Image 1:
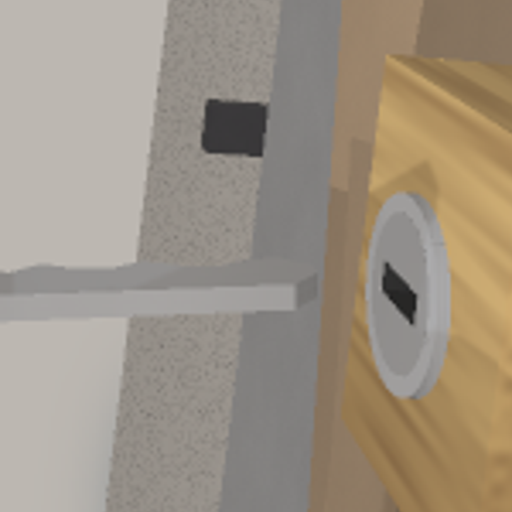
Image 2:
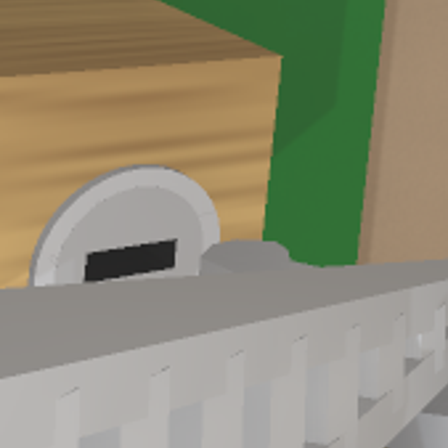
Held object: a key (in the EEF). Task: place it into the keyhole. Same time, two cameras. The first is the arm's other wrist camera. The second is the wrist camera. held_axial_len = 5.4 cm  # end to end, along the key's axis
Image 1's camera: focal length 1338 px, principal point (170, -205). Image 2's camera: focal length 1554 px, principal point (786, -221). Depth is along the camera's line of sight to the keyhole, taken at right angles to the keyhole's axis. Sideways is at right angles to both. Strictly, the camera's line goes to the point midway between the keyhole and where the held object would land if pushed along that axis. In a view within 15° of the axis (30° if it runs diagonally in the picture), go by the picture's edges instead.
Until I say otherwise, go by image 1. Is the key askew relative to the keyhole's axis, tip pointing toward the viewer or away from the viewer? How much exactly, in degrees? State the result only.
toward, 2.3°
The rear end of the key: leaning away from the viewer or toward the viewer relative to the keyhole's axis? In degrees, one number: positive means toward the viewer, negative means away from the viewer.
-2.3
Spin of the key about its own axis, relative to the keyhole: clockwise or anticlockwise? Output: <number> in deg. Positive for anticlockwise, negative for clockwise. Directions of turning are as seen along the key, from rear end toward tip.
1.9
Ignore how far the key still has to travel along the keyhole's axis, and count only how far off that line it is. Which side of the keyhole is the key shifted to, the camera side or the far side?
The far side, 6.3 mm.
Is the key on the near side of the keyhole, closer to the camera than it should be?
No
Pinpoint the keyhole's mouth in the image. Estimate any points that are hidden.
(399, 292)
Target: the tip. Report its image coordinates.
(314, 280)
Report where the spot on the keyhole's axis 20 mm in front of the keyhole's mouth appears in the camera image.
(185, 280)
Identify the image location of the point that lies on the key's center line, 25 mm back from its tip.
(50, 290)
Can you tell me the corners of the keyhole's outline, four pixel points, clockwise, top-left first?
(385, 259), (418, 295), (414, 328), (381, 289)
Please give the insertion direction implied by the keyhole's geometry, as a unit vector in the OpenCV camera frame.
[0.98, 0.12, 0.18]
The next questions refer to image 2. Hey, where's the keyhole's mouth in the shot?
(131, 260)
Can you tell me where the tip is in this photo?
(224, 253)
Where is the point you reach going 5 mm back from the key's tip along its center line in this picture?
(251, 265)
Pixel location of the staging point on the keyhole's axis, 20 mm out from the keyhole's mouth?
(233, 334)
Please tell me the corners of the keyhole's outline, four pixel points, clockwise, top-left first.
(86, 253), (177, 238), (173, 268), (83, 283)
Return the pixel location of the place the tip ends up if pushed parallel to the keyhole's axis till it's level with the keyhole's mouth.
(194, 234)
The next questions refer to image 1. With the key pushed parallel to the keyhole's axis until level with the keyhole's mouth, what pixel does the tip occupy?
(375, 284)
